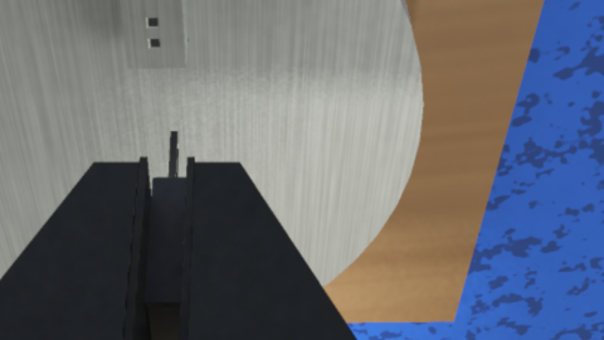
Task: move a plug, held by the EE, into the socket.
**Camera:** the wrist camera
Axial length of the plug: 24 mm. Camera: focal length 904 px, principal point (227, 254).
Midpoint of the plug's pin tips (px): (174, 142)
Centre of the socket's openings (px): (153, 33)
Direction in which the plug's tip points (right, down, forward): [0.00, -0.77, 0.63]
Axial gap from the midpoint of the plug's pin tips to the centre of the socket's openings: 6.6 mm
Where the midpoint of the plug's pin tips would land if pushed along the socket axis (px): (177, 103)
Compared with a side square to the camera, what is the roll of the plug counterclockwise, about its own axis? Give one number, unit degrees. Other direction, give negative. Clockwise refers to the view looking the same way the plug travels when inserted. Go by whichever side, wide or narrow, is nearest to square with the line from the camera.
4.5
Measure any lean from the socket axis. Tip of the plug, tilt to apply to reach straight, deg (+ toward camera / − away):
-2.3°
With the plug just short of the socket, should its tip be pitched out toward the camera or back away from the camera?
Back away from the camera
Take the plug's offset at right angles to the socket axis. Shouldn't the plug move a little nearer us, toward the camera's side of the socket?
Yes
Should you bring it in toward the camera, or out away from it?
In toward the camera
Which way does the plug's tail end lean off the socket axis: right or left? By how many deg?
Right, 0.5 degrees
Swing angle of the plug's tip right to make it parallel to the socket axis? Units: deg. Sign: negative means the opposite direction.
0.5
